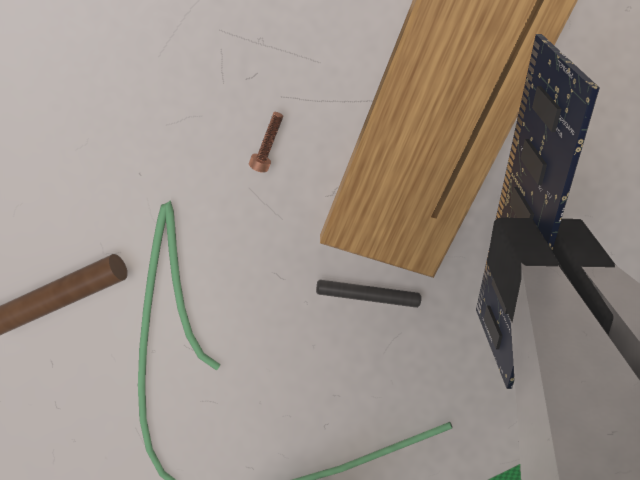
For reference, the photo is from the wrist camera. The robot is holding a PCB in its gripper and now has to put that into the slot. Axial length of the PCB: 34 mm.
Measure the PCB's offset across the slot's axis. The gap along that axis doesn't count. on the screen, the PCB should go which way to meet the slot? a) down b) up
b

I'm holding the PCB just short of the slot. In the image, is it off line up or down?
down

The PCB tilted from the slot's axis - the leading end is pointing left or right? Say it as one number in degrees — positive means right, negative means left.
-4

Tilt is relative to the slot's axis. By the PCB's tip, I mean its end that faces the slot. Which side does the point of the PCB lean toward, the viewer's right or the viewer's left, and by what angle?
The viewer's left, 4°

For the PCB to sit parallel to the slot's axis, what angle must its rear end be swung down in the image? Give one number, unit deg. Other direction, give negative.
-6

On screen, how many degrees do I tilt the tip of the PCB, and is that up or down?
6°, down

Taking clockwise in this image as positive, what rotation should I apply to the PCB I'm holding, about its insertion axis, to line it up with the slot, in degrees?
+18°

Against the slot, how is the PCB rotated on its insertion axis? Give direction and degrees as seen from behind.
Anticlockwise 18°

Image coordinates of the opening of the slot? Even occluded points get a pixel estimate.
(488, 106)

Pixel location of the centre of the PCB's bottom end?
(503, 191)

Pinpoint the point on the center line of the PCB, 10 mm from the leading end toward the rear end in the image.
(514, 211)

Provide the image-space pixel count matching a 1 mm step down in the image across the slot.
2.9

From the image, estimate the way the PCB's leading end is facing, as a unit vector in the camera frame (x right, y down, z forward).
[-0.06, -0.59, 0.81]

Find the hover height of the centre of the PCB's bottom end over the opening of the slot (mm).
45.7 mm

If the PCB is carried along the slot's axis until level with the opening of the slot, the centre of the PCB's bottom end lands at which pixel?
(471, 135)

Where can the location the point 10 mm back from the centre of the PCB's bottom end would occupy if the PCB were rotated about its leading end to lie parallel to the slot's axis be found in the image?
(512, 207)

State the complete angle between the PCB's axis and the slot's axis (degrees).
8°
